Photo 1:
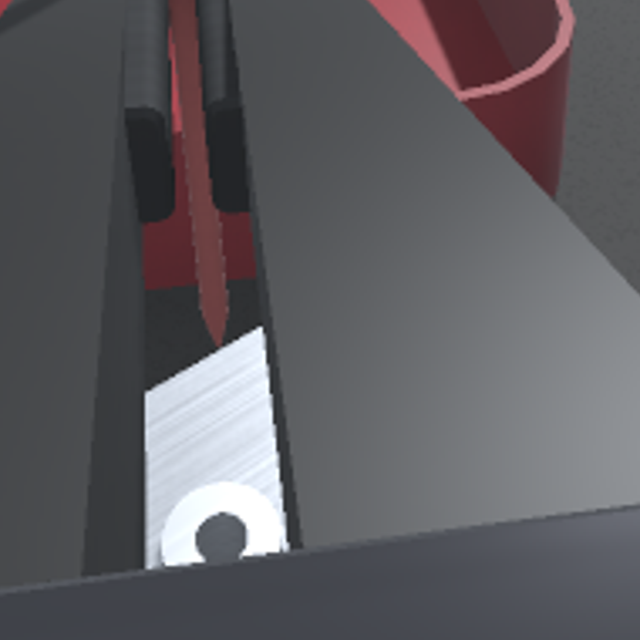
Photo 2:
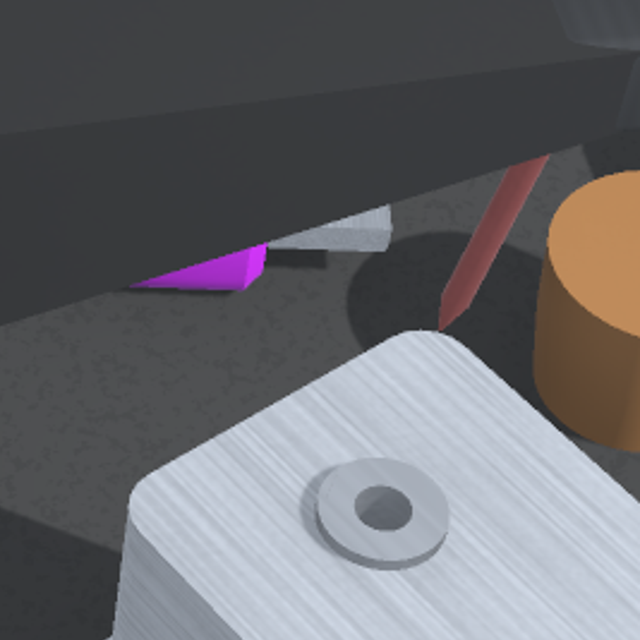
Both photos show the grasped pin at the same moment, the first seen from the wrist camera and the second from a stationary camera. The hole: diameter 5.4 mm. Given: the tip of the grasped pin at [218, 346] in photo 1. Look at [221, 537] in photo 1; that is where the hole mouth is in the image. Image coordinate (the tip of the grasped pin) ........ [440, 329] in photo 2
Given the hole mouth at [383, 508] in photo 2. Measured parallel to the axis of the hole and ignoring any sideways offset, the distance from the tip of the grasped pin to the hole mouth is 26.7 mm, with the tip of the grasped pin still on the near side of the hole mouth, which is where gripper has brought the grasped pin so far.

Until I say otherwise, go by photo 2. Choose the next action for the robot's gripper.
Swing the grasped pin's tail end 10.5° left and 4.9° towards the camera, pivoting on its leading end. Shift the grasped pin 1.1 mm left and 1.4 mm away from the camera. Then guide it straight in.
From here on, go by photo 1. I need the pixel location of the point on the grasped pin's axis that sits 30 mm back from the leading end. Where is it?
[187, 41]
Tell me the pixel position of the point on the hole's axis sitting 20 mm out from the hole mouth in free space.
[205, 403]
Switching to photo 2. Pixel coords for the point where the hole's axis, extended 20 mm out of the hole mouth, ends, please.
[417, 366]
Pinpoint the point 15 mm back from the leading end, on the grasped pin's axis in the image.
[506, 204]
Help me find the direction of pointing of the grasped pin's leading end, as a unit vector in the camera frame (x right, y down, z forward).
[-0.20, 0.64, 0.74]
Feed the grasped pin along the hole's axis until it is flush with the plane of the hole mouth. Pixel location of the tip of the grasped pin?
[392, 522]
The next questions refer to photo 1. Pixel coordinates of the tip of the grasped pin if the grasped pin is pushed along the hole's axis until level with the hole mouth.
[238, 531]
